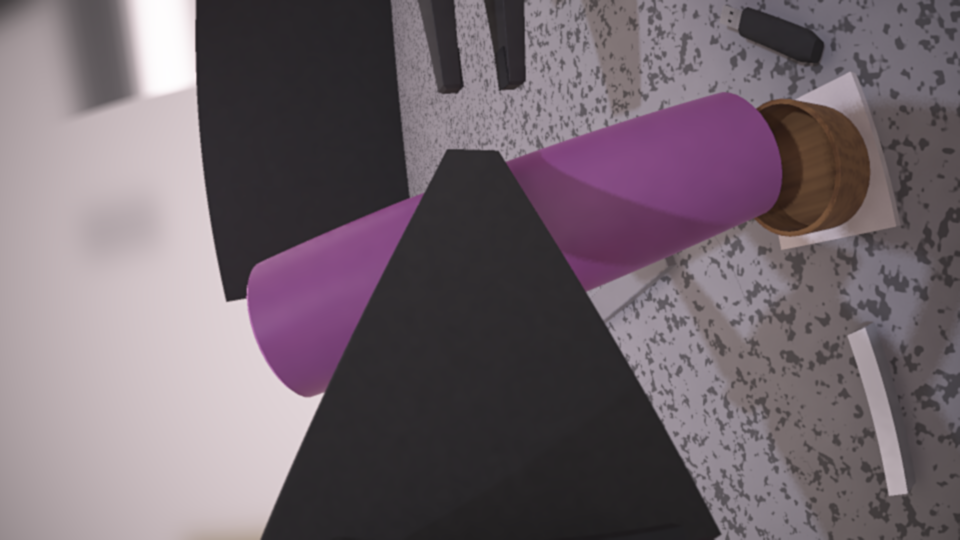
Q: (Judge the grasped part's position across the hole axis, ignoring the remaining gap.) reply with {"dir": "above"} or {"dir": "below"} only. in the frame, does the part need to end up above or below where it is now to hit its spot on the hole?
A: {"dir": "below"}
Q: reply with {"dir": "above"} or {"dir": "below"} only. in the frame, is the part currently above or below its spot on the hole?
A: {"dir": "above"}
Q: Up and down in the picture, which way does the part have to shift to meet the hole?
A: Down
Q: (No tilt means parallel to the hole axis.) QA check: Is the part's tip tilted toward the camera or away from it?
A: The tip is tilted 11° toward the camera.
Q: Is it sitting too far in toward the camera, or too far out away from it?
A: Too far out away from it
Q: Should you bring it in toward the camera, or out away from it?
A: In toward the camera
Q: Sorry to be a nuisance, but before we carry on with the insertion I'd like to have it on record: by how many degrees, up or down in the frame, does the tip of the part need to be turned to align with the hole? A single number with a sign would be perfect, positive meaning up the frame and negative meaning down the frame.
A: -15°
